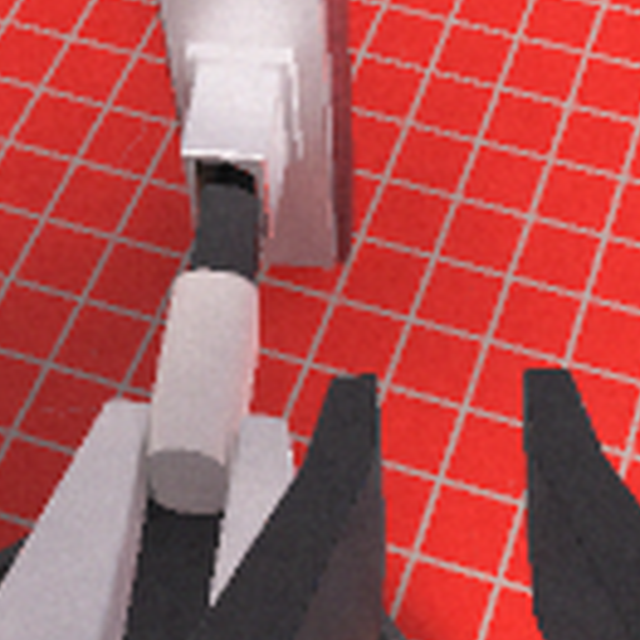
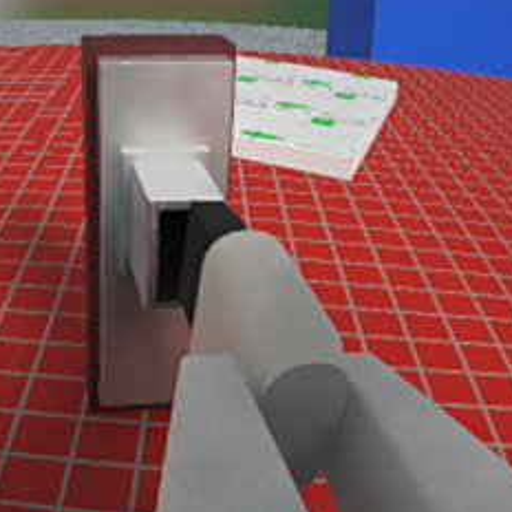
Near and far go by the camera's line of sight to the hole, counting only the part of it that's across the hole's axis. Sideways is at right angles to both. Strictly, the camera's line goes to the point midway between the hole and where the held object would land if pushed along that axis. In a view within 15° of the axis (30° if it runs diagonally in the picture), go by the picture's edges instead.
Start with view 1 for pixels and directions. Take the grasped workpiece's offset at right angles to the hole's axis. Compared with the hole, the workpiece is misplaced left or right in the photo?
Right
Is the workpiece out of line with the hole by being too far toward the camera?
Yes
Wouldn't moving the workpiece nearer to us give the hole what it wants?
No
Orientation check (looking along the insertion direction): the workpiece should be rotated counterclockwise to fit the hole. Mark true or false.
True
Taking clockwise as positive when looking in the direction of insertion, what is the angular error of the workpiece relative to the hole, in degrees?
3°
